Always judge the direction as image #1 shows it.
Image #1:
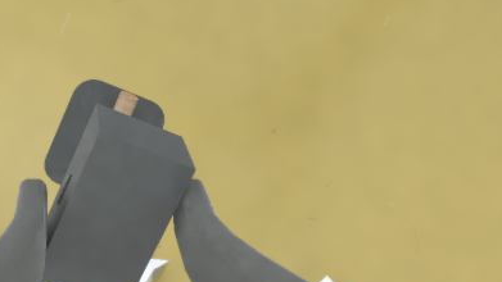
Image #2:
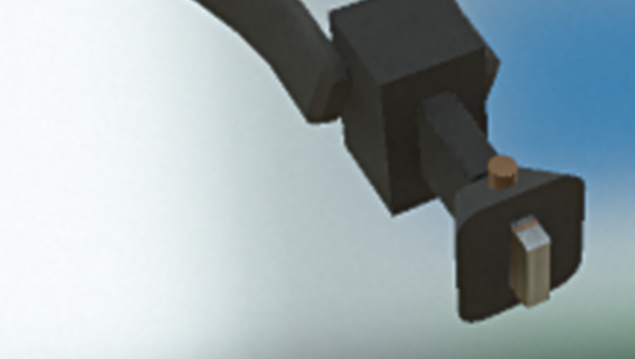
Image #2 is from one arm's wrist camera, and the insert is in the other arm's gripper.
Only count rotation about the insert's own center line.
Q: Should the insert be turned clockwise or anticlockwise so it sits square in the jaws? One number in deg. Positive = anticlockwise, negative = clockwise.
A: +22
